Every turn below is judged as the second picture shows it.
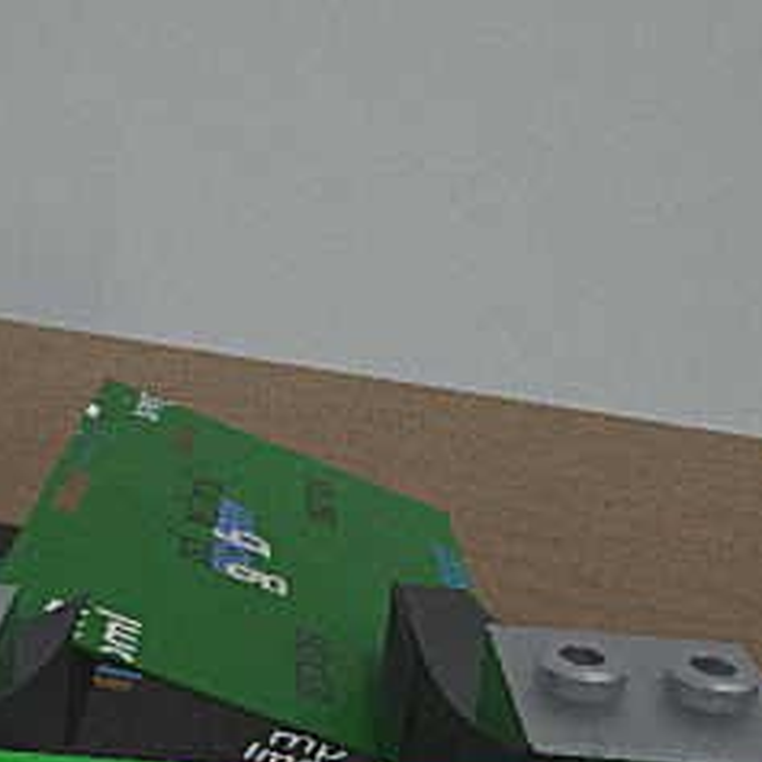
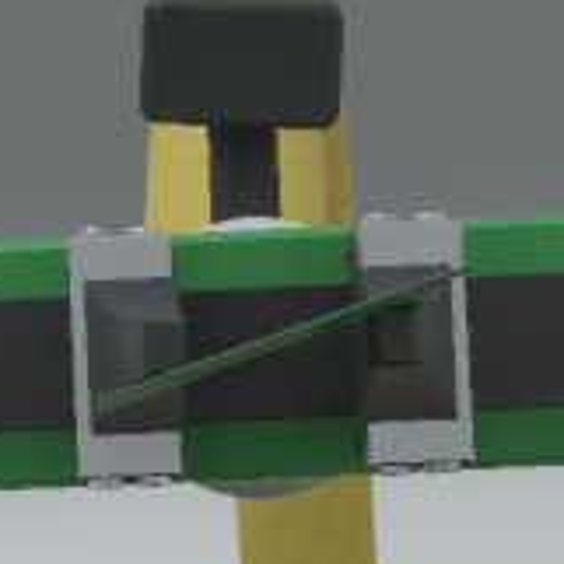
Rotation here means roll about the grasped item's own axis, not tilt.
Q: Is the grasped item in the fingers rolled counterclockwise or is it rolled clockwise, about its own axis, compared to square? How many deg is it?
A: Counterclockwise, 17°
